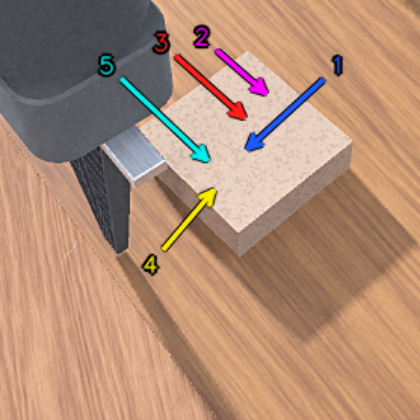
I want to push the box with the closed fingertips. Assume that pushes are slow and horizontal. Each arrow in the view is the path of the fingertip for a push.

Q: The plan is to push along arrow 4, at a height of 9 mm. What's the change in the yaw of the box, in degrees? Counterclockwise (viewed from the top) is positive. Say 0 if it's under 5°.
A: 0
